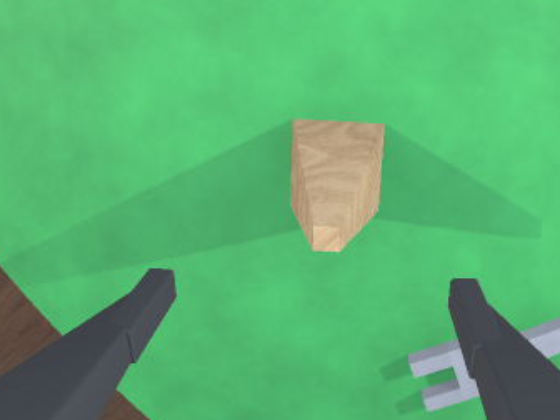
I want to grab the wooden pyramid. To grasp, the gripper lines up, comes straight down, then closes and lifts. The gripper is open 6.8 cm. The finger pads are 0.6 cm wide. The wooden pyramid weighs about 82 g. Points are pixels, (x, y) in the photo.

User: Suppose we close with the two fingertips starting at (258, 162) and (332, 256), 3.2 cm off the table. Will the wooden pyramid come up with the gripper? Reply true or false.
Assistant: false
